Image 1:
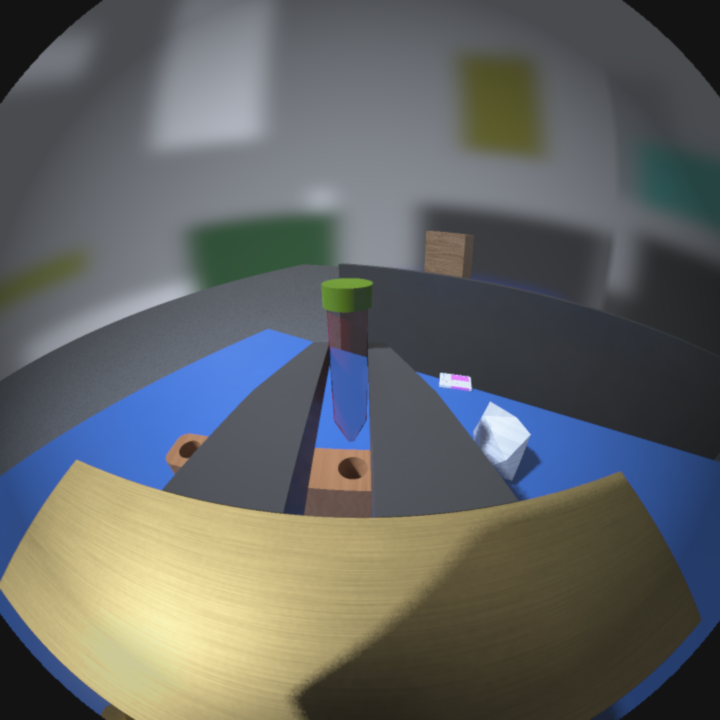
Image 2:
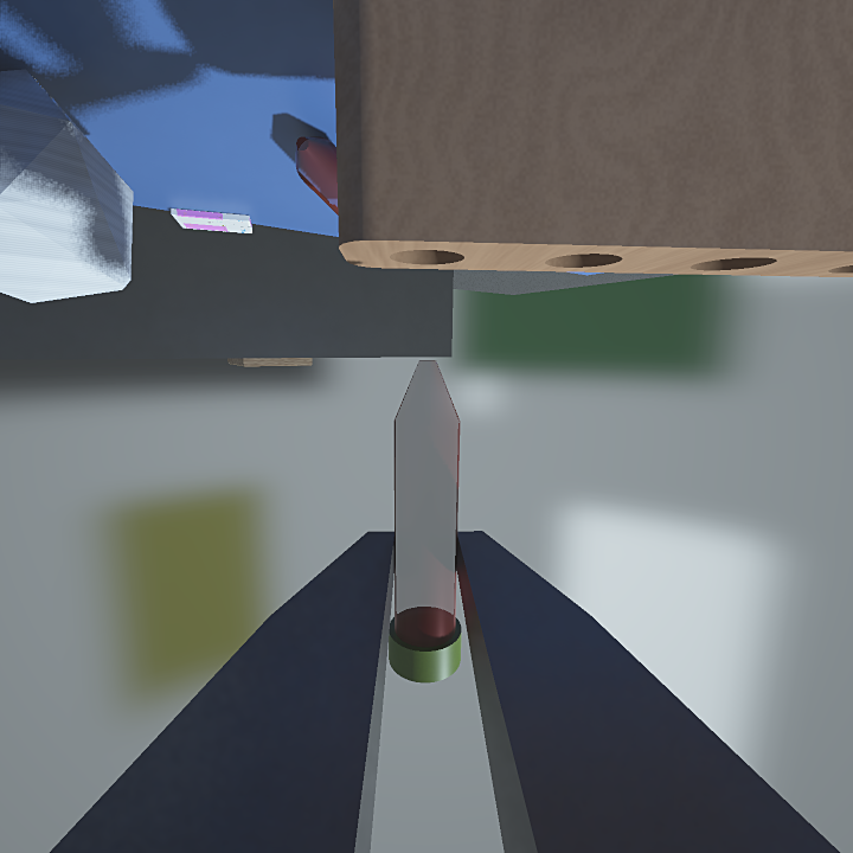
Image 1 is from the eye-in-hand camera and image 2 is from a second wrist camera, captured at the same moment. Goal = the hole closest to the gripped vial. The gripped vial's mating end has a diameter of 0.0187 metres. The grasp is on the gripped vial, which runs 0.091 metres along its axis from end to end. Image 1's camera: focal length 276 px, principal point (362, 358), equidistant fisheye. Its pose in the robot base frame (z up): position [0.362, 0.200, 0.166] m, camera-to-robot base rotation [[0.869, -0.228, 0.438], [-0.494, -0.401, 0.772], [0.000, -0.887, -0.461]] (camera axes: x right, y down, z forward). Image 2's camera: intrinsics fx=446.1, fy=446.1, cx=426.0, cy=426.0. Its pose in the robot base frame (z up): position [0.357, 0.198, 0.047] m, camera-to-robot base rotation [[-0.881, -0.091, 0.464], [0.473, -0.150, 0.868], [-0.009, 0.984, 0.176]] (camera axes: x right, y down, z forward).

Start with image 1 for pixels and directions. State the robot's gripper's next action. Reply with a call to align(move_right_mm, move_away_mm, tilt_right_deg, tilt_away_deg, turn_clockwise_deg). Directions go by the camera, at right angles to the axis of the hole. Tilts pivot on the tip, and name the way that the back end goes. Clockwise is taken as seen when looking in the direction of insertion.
align(0.5, -0.1, 0, 0, 0)

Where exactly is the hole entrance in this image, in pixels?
(352, 467)

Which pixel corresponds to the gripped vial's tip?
(351, 439)

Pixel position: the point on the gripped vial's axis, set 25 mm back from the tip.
(350, 406)

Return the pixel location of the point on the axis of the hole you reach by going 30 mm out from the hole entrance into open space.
(351, 435)

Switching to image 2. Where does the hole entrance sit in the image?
(426, 257)

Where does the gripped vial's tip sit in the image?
(427, 360)

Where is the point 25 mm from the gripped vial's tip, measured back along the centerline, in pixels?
(426, 448)

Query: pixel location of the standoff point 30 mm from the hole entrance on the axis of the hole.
(425, 371)

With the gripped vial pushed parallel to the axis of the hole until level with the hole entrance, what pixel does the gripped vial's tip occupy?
(428, 257)

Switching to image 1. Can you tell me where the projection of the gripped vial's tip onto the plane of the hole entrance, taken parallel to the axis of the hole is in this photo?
(352, 467)
